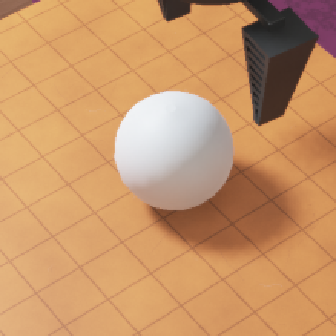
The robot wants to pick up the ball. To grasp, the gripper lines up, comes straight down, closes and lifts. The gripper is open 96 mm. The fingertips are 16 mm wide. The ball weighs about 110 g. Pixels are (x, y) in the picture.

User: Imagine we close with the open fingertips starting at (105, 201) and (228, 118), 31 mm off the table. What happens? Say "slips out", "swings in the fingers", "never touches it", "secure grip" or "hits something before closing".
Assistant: secure grip
